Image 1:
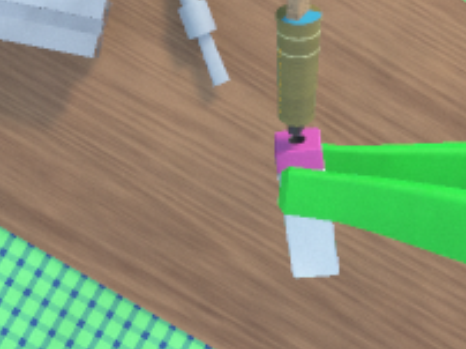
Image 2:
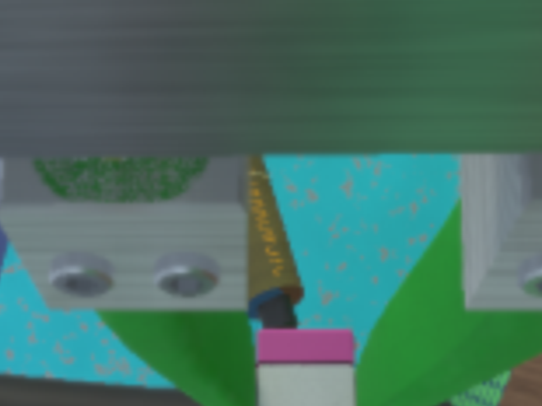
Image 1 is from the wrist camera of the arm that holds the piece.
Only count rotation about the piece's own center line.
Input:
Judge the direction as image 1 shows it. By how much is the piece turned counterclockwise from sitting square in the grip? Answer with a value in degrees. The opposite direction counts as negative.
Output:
-25
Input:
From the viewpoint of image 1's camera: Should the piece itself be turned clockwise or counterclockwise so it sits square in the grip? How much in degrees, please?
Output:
25 degrees counterclockwise
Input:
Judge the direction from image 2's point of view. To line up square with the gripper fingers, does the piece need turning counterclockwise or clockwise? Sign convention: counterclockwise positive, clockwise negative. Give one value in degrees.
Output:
-25
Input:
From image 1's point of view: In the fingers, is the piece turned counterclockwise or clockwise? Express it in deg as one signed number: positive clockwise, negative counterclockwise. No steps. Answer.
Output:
25
